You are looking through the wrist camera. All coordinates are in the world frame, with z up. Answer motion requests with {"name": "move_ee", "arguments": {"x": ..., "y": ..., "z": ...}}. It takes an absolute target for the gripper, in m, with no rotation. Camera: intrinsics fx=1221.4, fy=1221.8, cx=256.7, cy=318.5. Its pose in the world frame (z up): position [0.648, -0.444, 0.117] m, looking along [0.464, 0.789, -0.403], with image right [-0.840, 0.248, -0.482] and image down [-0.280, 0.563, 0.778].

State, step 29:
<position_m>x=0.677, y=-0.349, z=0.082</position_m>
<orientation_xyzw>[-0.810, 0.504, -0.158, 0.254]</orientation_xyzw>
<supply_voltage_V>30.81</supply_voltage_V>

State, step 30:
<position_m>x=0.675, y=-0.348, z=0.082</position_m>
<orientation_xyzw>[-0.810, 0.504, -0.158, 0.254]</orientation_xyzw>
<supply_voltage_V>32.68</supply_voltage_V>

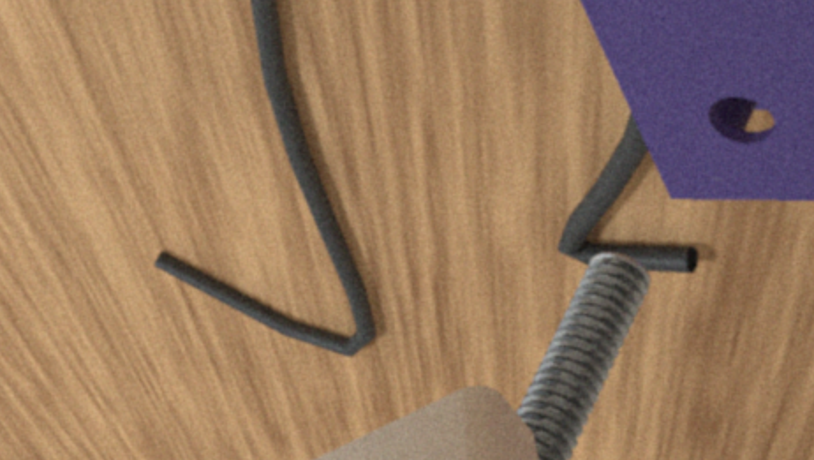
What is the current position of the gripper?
x=0.675, y=-0.348, z=0.082
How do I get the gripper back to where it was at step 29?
{"name": "move_ee", "arguments": {"x": 0.677, "y": -0.349, "z": 0.082}}
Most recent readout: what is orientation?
[-0.810, 0.504, -0.158, 0.254]
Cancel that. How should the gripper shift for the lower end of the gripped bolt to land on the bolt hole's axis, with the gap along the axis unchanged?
{"name": "move_ee", "arguments": {"x": 0.672, "y": -0.344, "z": 0.082}}
